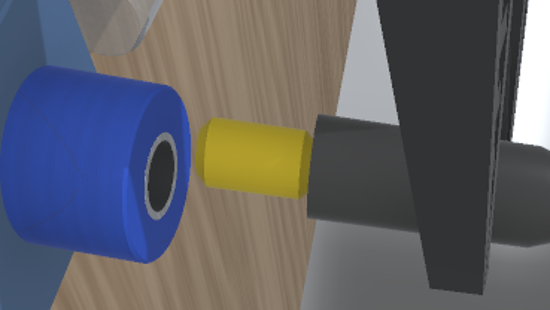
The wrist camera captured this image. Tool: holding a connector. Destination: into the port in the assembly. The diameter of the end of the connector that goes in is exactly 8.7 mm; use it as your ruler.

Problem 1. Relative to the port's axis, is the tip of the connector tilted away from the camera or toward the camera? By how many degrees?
toward, 8.5 degrees

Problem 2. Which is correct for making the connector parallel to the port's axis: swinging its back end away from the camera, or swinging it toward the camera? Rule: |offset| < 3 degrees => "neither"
toward

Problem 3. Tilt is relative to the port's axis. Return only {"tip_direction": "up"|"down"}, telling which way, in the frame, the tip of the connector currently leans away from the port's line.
{"tip_direction": "down"}

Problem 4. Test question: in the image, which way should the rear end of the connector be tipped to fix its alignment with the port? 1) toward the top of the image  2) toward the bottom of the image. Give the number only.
2

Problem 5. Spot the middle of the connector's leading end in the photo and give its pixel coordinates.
(200, 150)

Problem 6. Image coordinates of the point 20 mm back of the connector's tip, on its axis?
(360, 173)

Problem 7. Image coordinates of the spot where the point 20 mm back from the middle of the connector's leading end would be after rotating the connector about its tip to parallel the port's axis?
(357, 178)

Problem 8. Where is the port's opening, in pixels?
(161, 176)

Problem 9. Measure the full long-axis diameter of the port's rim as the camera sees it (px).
72 px

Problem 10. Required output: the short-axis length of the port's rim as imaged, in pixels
25 px
